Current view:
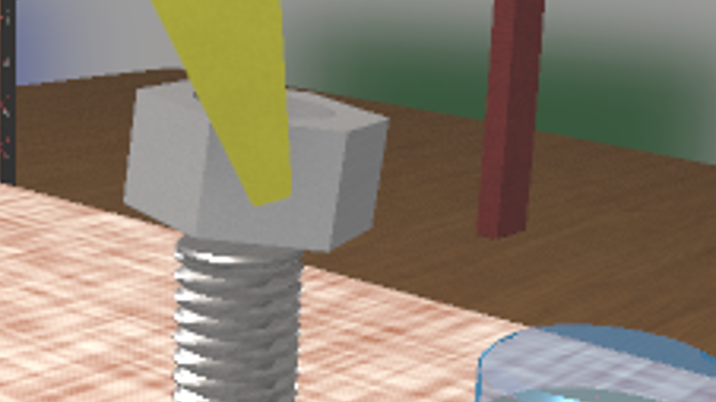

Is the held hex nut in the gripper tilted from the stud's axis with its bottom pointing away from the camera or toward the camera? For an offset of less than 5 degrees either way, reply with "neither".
neither
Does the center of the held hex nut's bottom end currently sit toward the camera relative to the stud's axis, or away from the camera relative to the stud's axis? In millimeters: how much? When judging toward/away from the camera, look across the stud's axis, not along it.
toward, 2.4 mm
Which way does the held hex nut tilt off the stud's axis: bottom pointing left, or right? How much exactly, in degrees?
left, 6 degrees
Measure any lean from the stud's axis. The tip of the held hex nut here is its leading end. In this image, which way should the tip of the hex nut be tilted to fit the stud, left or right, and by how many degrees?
Right, 6 degrees
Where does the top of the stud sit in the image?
(240, 242)
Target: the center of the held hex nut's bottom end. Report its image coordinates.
(248, 217)
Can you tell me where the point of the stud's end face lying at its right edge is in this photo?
(300, 244)
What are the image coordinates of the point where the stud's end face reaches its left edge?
(179, 239)
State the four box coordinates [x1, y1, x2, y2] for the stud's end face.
[179, 226, 300, 258]
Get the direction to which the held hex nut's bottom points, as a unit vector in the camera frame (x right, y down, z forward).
[-0.15, 0.95, 0.28]
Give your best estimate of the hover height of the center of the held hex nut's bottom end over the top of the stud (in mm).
4.5 mm
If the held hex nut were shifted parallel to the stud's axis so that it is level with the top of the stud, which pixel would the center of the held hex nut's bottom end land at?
(247, 246)
